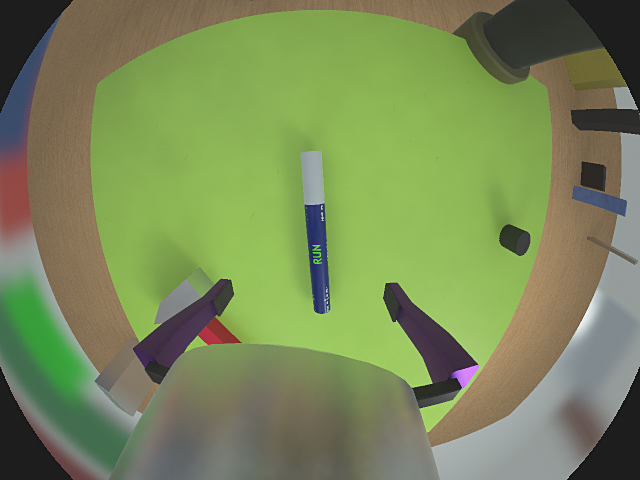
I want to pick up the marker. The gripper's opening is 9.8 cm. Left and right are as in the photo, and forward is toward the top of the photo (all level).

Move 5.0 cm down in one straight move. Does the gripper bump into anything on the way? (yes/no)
no
